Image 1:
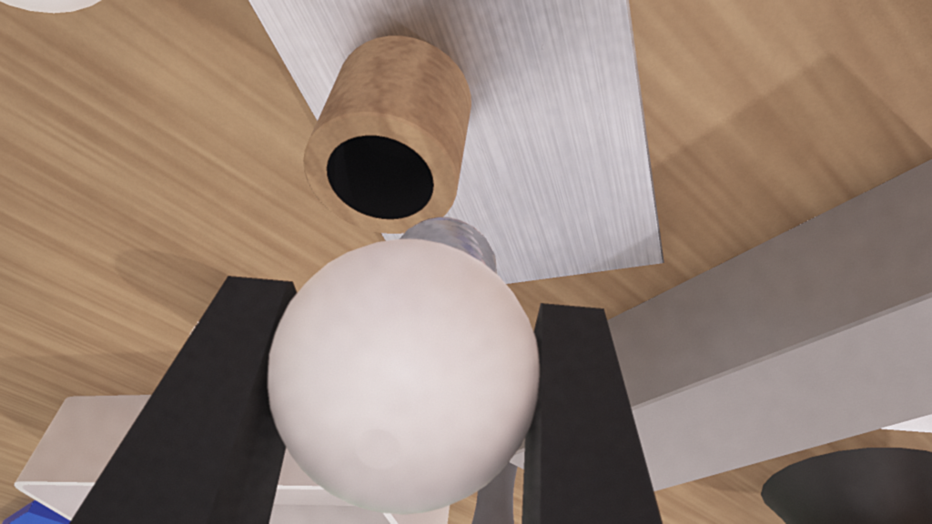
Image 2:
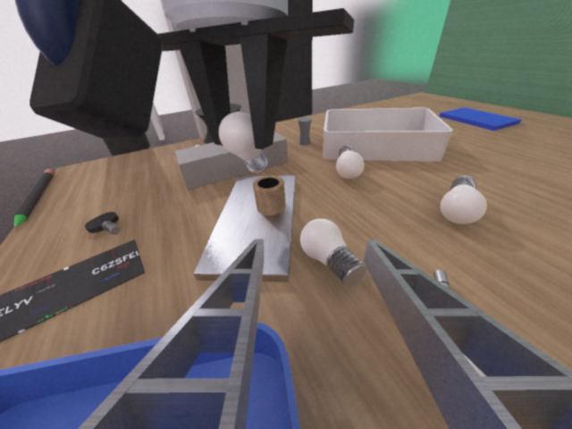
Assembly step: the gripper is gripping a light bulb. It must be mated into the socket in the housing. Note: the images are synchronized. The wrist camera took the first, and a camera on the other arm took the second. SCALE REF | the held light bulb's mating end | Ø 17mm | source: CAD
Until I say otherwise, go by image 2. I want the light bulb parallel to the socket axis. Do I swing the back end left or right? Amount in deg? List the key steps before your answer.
Leading end at (257, 164)
30 mm back along its center line: (242, 139)
If it were straight, that would be at (252, 126)
The difference has a component of 10.5 px left
At about 1.41 px/mm, that's 10.5 / 1.41 = 7.4 mm
Its back end leans asin(7.4 / 30) = 14° that way, so its leading end points right
Final answer: Right, 14°
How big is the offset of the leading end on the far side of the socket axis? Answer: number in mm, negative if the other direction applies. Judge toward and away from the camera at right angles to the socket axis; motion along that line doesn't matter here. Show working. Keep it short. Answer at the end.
Image 2: leading end at (257, 164), socket at (268, 182)
Image 1: leading end at (444, 266), socket at (380, 180)
Let g be the gap along the axis, d the offset away from image 2's camera, and s the offset to the right in image 2
s ≈ -6.3 mm
In image 2 it looks 15.5 mm out along the axis: 0.87 g + 0.49 d + 0.01 s = 15.5
In image 1 it looks 13.4 mm across the axis (right is positive): 0.75 d - 0.67 s = 13.4
Solving: g = 11.0 mm, d = 12.2 mm
Final answer: 12.2
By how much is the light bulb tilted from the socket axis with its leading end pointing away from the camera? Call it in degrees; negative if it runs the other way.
26
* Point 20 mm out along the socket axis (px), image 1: (352, 272)
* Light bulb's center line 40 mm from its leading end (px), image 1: (397, 396)
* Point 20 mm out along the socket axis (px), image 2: (265, 159)
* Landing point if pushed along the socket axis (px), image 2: (259, 176)
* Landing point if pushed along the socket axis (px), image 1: (452, 219)
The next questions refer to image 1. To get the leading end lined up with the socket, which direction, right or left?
Left
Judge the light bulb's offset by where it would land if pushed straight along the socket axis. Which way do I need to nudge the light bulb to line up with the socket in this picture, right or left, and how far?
Left, 13.0 mm
